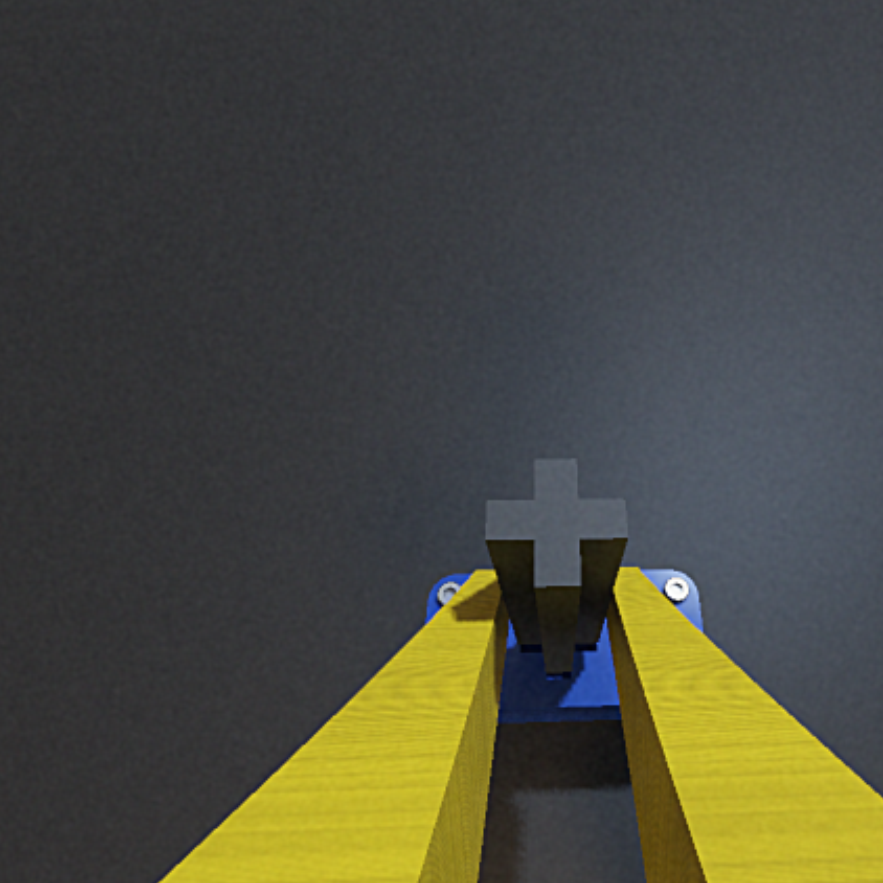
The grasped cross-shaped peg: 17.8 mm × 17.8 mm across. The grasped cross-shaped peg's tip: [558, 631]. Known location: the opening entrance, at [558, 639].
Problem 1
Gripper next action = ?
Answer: It's lined up and straight, so push it straight in.

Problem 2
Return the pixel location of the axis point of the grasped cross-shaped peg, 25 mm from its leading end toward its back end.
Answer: [557, 597]

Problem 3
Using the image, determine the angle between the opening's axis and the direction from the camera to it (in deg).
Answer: 13.1°

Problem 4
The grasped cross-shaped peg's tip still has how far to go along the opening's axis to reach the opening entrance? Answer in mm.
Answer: Hard to tell when looking along the axis: roughly 6 to 20 mm. A side view would help.

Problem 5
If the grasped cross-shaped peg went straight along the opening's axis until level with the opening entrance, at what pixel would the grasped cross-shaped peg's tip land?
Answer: [558, 639]
